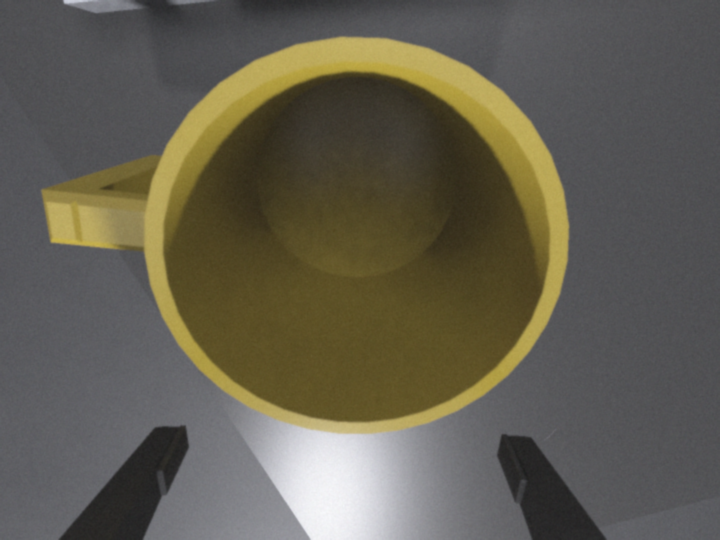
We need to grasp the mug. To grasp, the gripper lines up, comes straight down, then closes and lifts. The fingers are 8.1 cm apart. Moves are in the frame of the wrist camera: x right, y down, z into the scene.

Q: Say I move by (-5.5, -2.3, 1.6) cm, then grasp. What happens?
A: A finger hits the mug on the way in.

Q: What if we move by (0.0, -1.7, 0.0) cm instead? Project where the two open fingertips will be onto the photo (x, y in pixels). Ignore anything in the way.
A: (188, 368) and (498, 377)

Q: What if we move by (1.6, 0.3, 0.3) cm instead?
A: (251, 442) and (554, 450)

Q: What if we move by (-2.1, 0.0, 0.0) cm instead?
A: (106, 435) and (418, 444)

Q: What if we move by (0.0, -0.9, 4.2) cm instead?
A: (235, 366) and (461, 373)

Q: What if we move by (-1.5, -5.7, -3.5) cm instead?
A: (22, 189) and (478, 206)

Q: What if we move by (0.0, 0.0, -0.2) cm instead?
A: (185, 438) and (500, 446)

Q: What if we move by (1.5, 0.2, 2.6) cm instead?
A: (267, 411) and (518, 418)

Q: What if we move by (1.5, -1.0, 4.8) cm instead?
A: (281, 359) and (497, 365)
